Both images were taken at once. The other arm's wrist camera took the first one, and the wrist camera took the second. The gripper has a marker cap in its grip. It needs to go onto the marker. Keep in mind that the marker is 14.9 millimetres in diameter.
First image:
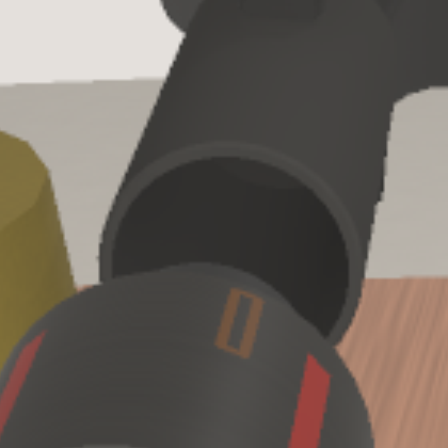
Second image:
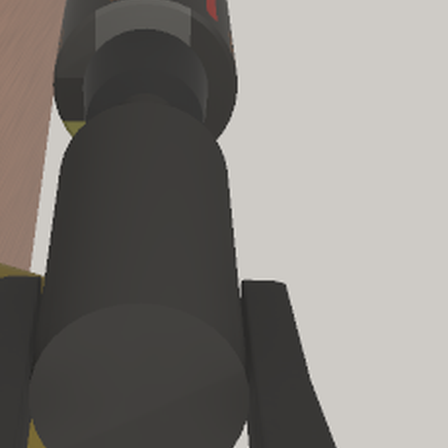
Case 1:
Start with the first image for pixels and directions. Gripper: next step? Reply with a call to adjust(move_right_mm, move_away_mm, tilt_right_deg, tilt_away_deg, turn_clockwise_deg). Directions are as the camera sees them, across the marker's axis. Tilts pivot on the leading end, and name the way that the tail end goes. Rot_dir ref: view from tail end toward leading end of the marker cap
adjust(0.2, 0.0, 0, 0, 0)
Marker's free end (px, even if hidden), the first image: (219, 316)
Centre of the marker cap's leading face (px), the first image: (229, 270)
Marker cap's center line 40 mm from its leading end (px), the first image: (285, 82)
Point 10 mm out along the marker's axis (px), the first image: (236, 258)
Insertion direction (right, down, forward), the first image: [-0.12, 0.48, -0.87]
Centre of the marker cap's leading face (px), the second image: (143, 180)
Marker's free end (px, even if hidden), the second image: (144, 150)
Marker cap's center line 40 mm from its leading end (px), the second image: (139, 375)
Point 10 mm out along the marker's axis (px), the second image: (143, 187)
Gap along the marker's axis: 7.7 mm
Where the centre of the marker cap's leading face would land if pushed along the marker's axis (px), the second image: (144, 152)
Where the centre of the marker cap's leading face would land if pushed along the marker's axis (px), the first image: (216, 316)
